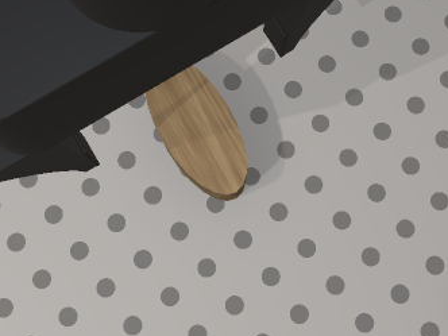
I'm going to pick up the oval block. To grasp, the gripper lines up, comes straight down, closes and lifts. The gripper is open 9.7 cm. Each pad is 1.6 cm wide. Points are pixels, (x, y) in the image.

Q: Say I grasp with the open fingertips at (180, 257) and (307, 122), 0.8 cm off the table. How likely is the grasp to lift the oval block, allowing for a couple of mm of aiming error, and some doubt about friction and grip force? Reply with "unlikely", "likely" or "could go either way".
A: could go either way
